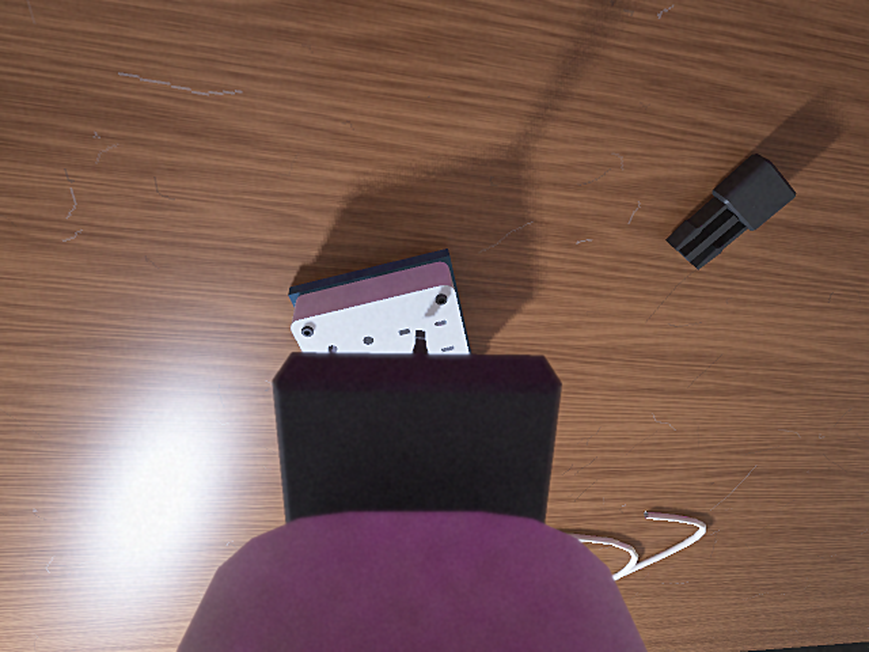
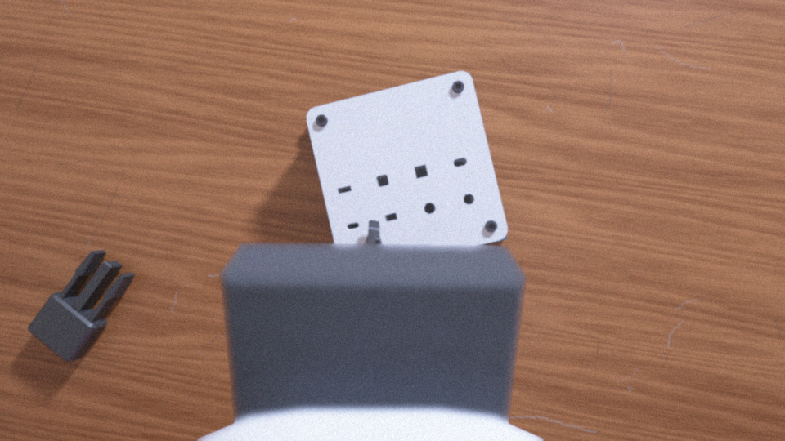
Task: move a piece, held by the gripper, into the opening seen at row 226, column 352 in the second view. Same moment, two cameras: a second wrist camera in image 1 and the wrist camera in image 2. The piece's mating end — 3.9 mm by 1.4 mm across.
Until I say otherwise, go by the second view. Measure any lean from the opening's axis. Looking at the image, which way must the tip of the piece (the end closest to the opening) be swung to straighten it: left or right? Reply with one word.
right
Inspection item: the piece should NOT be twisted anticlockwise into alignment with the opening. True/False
False
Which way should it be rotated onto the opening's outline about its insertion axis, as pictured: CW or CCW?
CCW
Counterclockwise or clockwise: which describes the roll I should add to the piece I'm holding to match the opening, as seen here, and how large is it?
Counterclockwise, 22°.
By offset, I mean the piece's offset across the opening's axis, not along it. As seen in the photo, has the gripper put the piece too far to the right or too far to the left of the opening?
It has put it too far to the right.
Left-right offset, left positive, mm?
-8 mm
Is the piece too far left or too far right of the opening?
right
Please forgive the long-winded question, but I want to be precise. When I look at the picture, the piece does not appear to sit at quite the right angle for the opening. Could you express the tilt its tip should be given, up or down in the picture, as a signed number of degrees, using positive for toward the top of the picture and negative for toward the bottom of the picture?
-20°
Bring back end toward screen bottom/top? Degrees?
Toward screen top, 20°
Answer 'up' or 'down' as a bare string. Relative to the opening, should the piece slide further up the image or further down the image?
down
